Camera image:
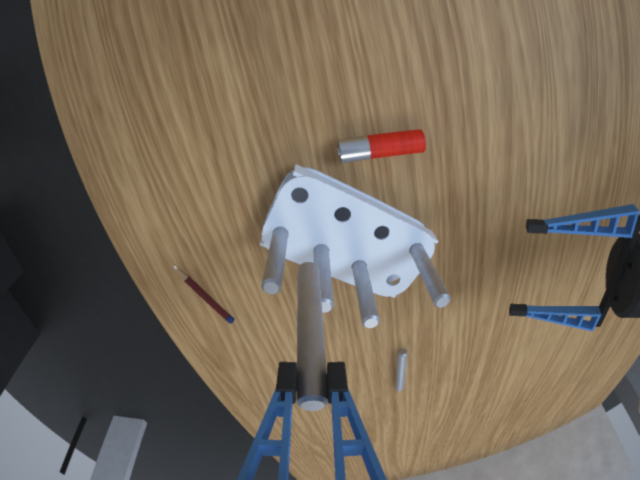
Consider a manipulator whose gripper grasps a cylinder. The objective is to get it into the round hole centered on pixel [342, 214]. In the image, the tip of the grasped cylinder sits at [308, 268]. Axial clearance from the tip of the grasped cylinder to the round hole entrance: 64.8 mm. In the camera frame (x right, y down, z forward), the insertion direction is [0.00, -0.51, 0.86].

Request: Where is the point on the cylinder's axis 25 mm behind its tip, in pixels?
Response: [309, 297]
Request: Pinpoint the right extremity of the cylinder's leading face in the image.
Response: [316, 267]
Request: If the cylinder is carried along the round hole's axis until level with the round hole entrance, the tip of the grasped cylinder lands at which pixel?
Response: [309, 219]
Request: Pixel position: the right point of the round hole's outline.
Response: [351, 214]
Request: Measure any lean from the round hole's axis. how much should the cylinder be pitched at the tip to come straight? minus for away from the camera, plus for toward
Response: -2.0°
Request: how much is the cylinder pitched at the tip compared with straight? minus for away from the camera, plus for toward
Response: +2.0°
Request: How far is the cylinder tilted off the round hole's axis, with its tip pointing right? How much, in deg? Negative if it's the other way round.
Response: -1.3
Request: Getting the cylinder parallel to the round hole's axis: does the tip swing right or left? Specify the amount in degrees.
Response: 1.3 degrees right
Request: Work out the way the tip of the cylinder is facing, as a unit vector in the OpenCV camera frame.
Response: [-0.03, -0.53, 0.84]
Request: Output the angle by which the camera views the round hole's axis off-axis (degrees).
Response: 26.6
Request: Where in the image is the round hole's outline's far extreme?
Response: [343, 222]
